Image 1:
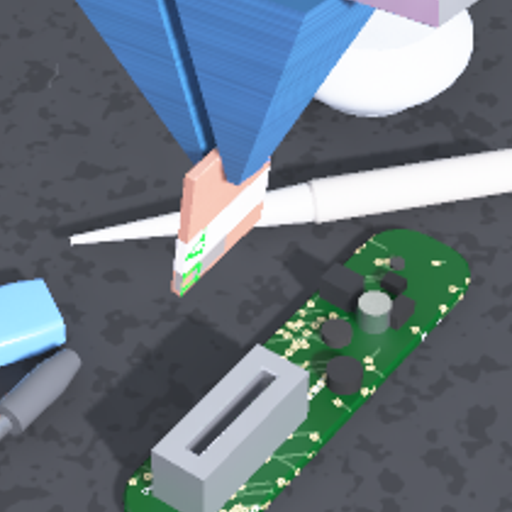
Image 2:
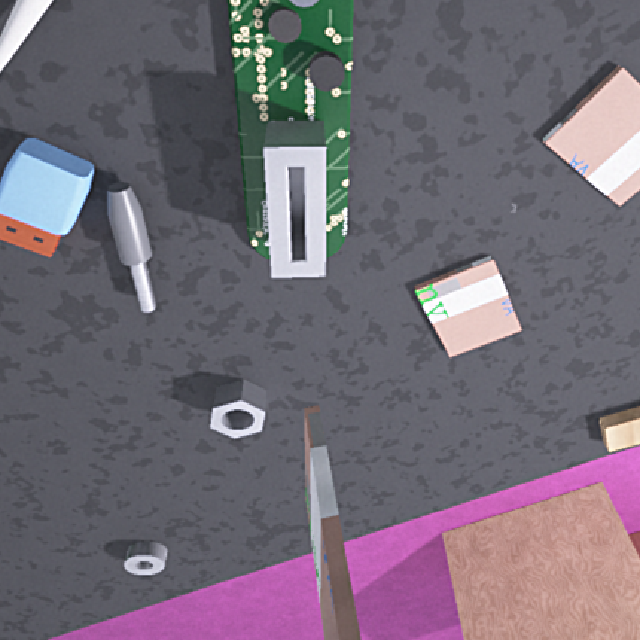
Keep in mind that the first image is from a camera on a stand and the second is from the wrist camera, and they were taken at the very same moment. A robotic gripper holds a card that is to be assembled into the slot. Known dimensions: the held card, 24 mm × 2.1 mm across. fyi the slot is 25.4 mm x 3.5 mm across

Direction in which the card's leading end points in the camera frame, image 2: [-0.21, -0.53, 0.82]
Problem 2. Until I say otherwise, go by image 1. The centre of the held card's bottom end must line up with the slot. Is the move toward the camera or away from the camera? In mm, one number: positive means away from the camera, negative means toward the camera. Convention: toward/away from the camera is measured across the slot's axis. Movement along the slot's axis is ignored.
7.9
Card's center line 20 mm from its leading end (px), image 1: (226, 183)
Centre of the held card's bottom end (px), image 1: (216, 254)
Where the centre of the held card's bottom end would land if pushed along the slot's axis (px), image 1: (217, 441)
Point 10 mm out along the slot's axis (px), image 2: (296, 243)
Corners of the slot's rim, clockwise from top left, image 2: (287, 167), (304, 167), (305, 261), (290, 262)
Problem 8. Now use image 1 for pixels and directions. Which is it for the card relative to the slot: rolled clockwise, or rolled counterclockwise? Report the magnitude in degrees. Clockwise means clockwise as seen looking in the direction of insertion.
0°
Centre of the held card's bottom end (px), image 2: (311, 455)
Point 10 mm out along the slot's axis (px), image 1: (231, 376)
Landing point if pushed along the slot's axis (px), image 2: (309, 245)
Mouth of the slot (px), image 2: (297, 217)
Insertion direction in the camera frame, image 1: [-0.05, 0.75, 0.66]
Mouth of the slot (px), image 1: (231, 410)
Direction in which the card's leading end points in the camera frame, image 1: [-0.15, 0.67, 0.72]
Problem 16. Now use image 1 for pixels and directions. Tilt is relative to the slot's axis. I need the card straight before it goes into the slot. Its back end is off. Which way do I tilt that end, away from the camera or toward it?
Away from the camera.
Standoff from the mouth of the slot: 52.1 mm
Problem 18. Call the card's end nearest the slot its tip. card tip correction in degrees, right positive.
5
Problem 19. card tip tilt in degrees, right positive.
-5
